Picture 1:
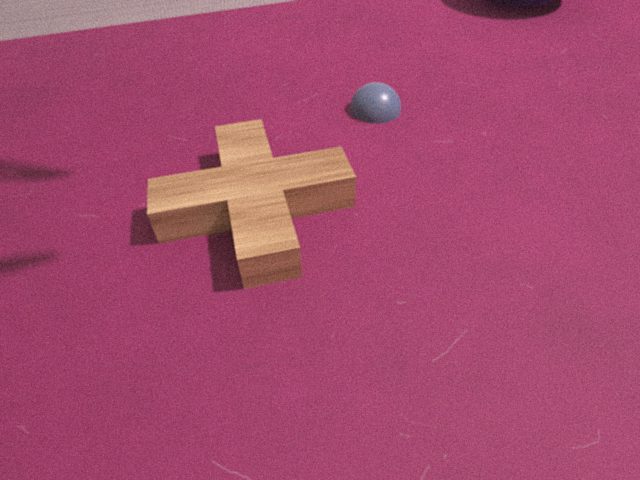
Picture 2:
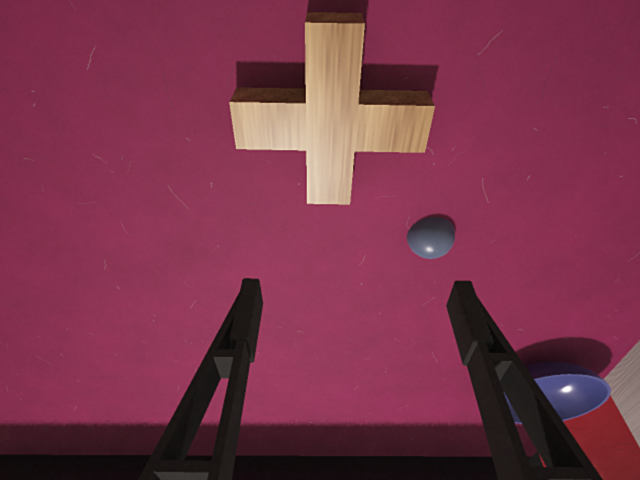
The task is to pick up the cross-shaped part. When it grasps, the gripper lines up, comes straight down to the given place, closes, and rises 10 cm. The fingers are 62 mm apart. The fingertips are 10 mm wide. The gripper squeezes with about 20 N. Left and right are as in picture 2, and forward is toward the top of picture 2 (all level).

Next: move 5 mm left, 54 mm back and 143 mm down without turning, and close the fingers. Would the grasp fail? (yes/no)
no

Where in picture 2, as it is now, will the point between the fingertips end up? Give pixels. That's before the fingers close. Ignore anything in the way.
(332, 184)

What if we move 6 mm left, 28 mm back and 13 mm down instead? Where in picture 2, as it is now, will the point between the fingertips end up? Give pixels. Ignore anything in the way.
(335, 312)

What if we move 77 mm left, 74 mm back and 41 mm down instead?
(201, 319)
